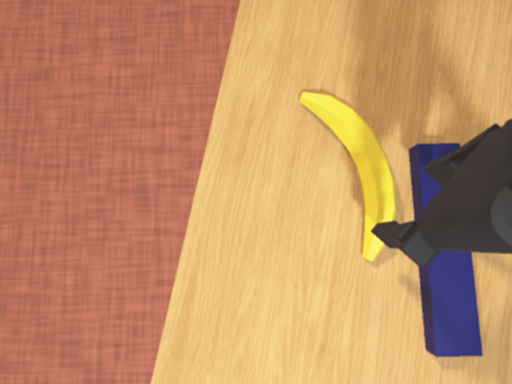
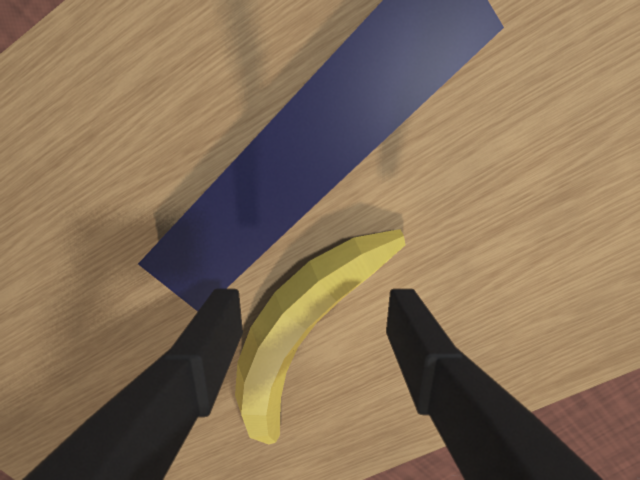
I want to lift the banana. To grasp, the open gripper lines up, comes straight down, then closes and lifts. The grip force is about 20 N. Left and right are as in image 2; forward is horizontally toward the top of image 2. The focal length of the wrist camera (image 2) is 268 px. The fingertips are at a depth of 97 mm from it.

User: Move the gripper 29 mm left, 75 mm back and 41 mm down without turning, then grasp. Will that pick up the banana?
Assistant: Yes.
